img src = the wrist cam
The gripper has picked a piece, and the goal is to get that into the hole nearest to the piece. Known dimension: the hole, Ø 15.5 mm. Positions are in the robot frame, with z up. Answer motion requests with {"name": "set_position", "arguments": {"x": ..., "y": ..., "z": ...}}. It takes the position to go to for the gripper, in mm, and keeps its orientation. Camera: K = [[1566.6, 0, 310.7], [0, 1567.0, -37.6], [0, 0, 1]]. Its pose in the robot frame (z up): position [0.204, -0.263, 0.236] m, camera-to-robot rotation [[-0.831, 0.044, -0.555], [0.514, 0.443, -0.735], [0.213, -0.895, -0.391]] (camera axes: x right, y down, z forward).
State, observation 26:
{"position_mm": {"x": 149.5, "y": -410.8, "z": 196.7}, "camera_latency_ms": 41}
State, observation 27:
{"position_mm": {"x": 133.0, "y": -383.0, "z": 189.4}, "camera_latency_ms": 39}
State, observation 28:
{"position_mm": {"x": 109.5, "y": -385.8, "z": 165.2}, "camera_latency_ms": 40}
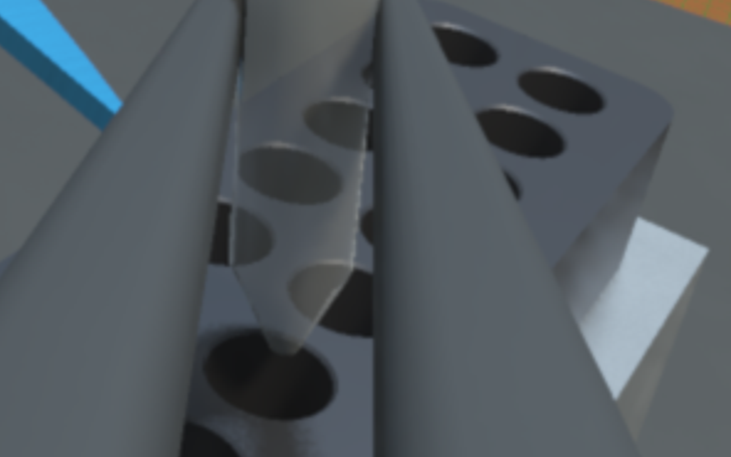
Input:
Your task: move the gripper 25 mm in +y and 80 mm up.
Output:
{"name": "set_position", "arguments": {"x": 109.5, "y": -360.8, "z": 245.2}}
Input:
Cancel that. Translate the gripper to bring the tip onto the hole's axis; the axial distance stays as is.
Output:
{"name": "set_position", "arguments": {"x": 112.7, "y": -383.2, "z": 165.2}}
